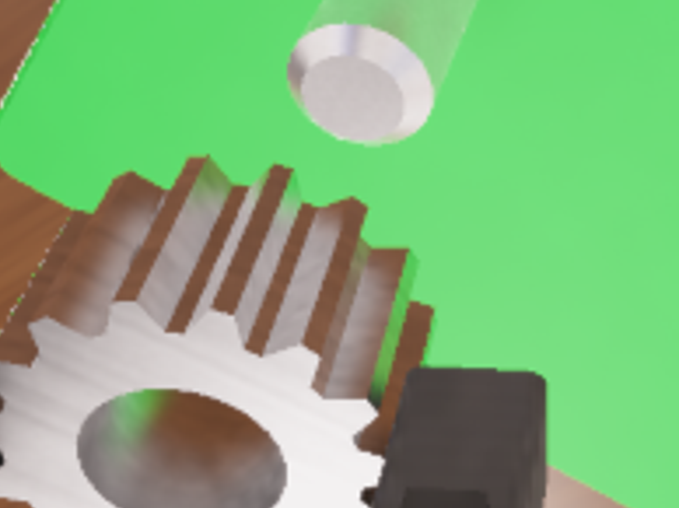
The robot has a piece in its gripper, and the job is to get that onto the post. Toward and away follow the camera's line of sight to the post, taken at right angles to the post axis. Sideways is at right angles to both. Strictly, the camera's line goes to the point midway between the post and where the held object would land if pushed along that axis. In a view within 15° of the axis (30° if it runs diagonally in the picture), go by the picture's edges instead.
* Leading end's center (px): x=245, y=308
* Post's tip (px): x=353, y=98
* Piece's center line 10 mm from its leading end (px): x=205, y=408
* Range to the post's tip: 13.7 cm
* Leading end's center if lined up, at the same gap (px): x=245, y=308
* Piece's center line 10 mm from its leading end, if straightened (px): x=193, y=409
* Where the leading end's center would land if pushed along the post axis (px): x=353, y=98
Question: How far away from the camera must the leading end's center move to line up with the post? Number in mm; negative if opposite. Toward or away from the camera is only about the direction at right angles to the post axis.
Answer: 0.0
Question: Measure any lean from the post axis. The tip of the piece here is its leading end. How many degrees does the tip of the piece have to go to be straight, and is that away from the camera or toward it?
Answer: 3°, toward the camera
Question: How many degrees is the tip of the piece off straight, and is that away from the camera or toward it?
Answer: 3°, away from the camera
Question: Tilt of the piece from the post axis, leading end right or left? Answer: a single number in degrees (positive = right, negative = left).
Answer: -4
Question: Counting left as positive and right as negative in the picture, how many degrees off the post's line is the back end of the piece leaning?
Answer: -4°
